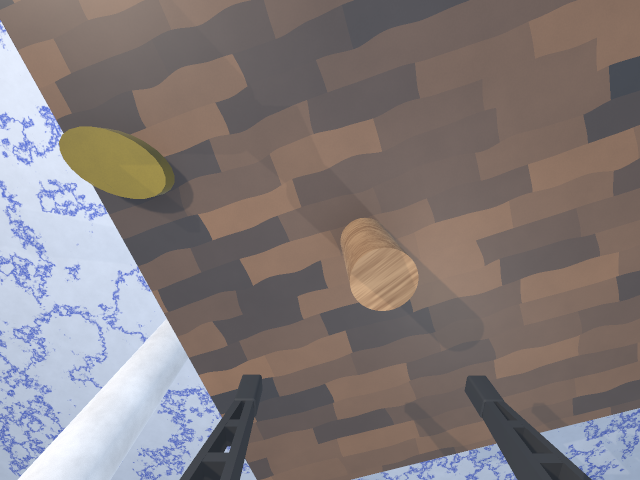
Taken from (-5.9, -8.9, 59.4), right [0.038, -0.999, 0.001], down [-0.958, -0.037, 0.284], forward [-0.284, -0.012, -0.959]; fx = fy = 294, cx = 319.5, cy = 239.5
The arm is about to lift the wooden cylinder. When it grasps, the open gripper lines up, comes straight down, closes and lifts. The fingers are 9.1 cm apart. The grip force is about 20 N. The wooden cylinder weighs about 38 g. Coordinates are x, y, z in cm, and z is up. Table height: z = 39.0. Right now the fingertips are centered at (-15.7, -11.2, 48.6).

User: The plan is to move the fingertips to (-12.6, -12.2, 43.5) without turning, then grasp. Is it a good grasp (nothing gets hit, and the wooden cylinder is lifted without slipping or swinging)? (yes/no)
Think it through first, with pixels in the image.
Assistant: Open fingertips: (294, 273) and (449, 273)
Their height above the table: 4.5 cm
Way in: clear.
The fingers overlap it by 2.4 cm from their tips.
Width at the pads: 3.3 cm
Once gripped, the pads press on it about 10° from head-on.
Weight: about 38 g
Center of mass: (372, 257), 0.7 cm horizontally from the middle of where it's gripped
The pads can hold that.
Answer: yes

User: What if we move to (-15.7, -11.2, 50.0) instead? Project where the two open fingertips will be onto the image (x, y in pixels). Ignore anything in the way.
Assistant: (256, 407) and (481, 408)

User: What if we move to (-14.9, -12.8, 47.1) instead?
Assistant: (300, 346) and (485, 347)

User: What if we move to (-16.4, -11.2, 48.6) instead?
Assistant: (262, 394) and (462, 395)

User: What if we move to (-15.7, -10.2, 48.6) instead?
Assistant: (239, 381) and (442, 382)

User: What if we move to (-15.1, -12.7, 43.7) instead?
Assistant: (301, 314) and (452, 315)

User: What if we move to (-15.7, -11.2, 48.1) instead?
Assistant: (264, 373) and (459, 374)
